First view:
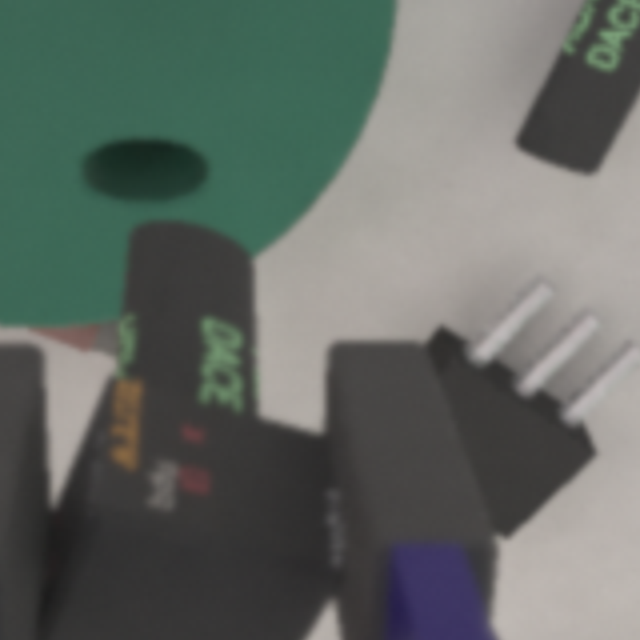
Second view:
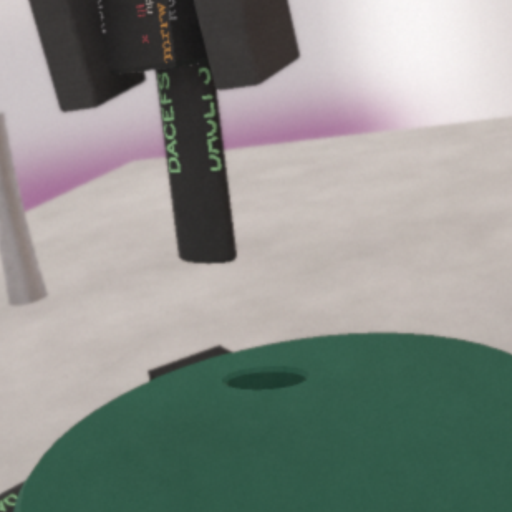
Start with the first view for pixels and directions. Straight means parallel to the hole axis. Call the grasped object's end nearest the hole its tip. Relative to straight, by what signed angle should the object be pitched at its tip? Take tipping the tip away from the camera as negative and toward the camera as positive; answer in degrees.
-6°

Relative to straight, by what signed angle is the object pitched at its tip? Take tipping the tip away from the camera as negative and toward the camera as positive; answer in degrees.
+6°

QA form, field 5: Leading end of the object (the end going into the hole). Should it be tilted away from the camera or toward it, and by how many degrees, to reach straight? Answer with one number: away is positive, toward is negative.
6°

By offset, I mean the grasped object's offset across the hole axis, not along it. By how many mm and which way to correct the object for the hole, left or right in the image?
6.4 mm left

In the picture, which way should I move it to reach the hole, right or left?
left

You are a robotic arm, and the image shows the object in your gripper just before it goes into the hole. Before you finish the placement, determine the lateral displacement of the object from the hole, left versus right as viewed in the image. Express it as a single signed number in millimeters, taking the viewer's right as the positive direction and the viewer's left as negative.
+6.4 mm

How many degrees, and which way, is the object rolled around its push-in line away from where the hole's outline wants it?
20° clockwise.

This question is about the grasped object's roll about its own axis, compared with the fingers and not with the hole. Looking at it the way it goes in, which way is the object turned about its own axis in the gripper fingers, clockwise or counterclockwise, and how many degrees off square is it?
20° clockwise

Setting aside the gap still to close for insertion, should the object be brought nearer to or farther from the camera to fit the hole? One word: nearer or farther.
farther
